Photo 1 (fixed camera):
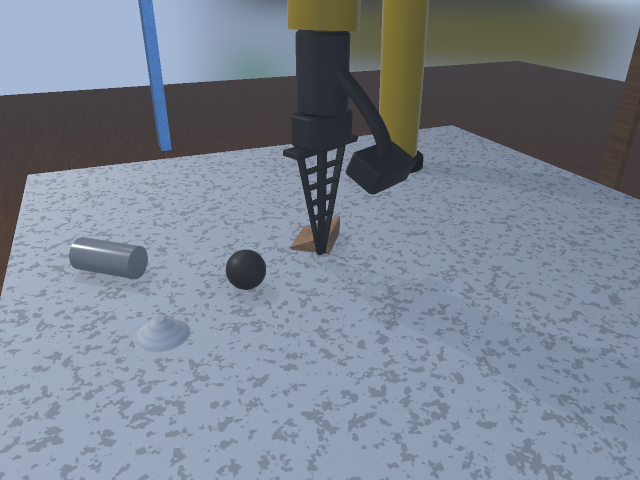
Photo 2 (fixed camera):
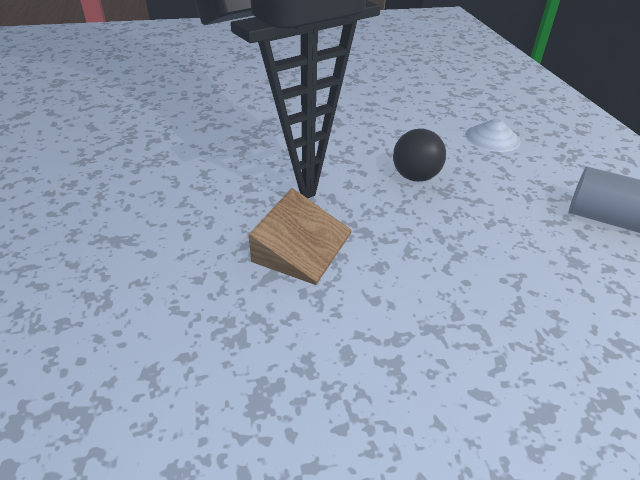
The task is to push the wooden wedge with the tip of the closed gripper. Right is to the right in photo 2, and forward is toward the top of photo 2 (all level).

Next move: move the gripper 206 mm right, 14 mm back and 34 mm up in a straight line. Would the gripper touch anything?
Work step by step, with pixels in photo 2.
Path of the gripper's tip: (308, 196) to (615, 172)
Height above the table: 8 mm to 42 mm
Nothing is in the way.
Answer: No.
